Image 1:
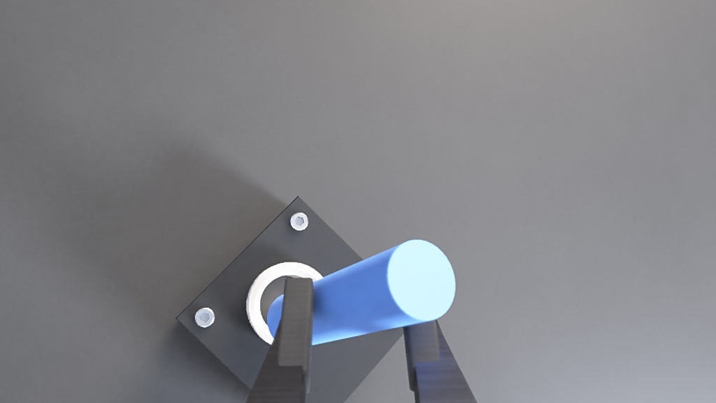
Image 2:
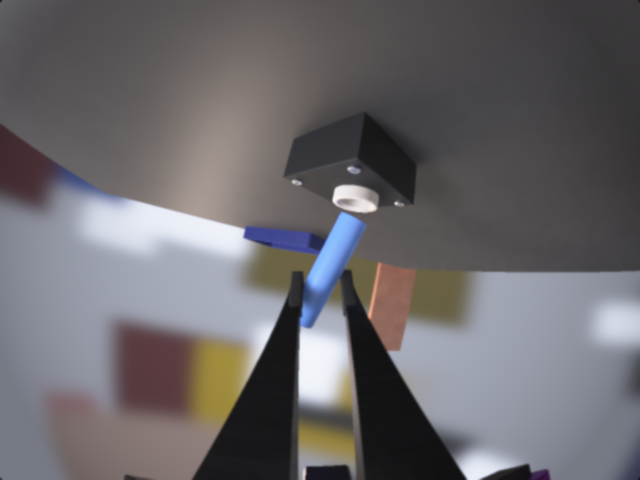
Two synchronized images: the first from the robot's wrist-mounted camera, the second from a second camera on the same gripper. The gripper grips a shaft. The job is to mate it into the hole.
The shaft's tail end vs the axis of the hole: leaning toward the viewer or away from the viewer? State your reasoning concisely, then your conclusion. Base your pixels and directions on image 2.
If it were straight, the shaft would be seen about 75° from end-on
It's seen about 84° from end-on
Its tail end leans 84 - 75 = 9° away from the viewer, so its tip points toward the viewer
Answer: Away
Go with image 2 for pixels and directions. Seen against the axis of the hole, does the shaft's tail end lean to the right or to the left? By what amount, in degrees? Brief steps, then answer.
Tip at (353, 219)
50 mm back along its center line: (307, 307)
If it were straight, that would be at (334, 320)
The difference has a component of 29.7 px to the left
At about 2.04 px/mm, that's 29.7 / 2.04 = 14.6 mm
Its tail end leans asin(14.6 / 50) = 17° that way, so its tip points to the right
Answer: 17 degrees left
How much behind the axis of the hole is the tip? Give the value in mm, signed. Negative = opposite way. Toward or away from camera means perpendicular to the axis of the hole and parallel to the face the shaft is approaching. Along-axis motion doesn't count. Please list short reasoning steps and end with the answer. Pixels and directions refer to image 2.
Tip at (353, 219), hole at (355, 205)
Gap along the axis ≈ 8.3 mm
Pushed straight in, it lands at (356, 203)
Its miss has a component of 2.2 px toward the viewer
Scale that way ≈ 0.61 px/mm
Offset = 2.2 / 0.61 = 3.6 mm
Answer: -3.6
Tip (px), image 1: (293, 320)
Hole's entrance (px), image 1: (290, 304)
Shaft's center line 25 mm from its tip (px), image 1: (336, 306)
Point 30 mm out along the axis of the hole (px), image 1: (305, 308)
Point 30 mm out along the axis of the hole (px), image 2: (344, 262)
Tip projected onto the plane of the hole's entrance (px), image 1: (289, 318)
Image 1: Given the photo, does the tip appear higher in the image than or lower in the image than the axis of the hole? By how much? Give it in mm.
3.7 mm lower
